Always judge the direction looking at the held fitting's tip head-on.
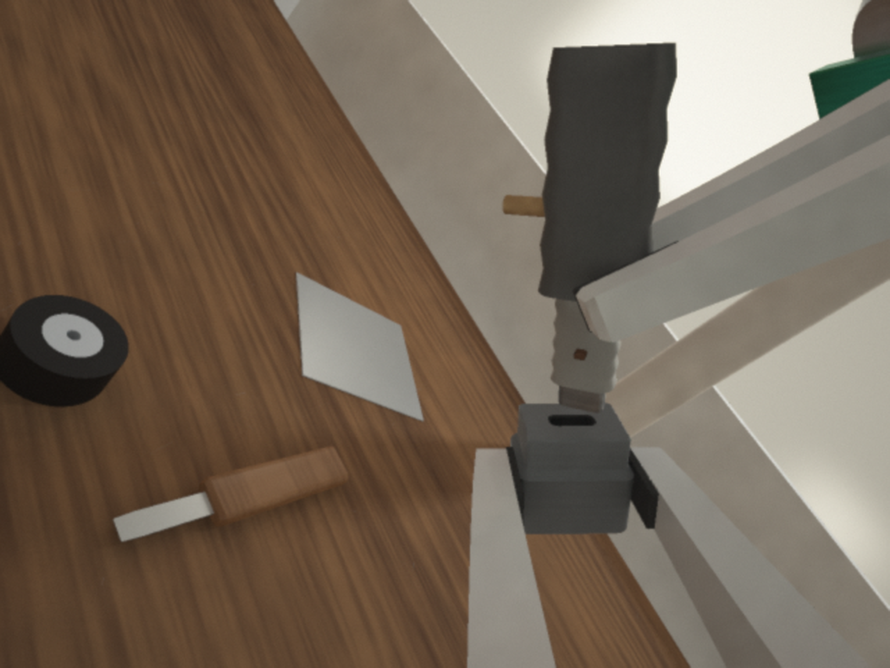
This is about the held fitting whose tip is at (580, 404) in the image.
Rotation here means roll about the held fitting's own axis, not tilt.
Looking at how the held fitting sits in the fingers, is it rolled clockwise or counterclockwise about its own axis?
counterclockwise
